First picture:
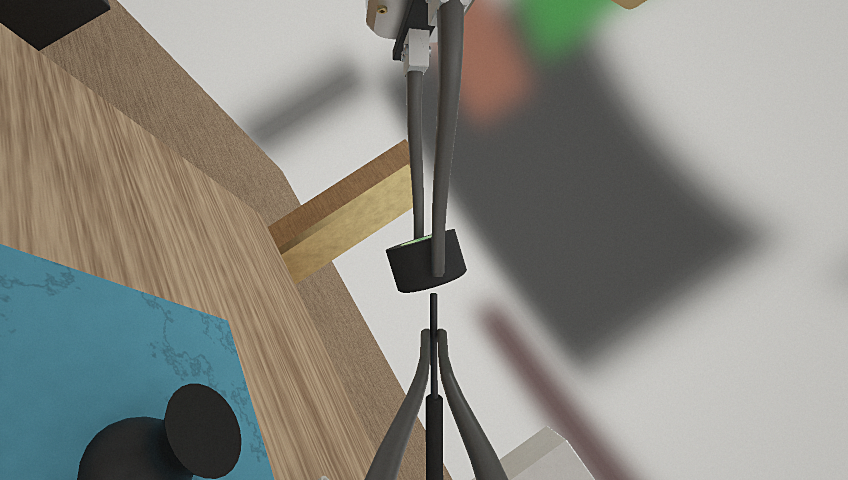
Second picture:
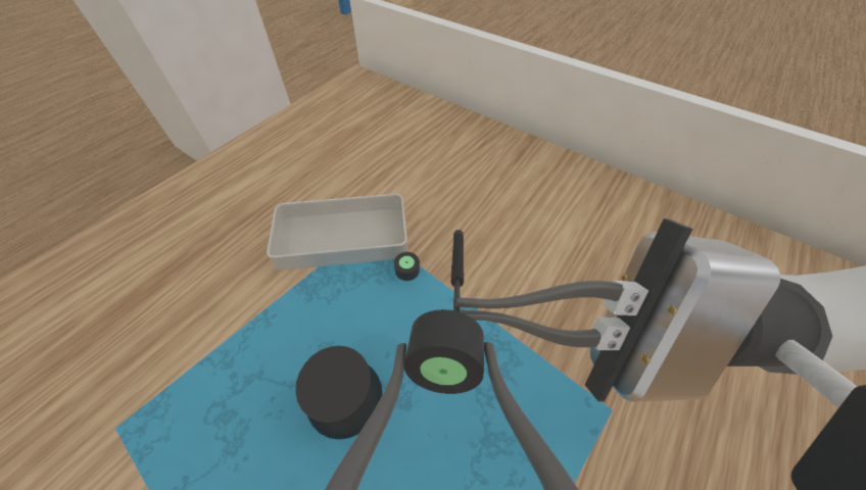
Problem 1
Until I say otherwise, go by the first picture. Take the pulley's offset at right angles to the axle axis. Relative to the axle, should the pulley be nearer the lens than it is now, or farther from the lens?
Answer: Nearer
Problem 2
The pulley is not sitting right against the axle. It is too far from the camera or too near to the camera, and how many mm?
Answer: Too far from the camera, by 3.8 mm.
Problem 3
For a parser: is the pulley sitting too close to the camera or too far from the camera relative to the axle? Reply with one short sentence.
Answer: It is too far from the camera.
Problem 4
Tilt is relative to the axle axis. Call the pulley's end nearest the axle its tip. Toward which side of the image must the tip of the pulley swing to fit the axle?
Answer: Left
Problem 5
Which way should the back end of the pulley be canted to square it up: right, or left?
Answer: It should be canted right.
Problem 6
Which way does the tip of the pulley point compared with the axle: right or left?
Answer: Right
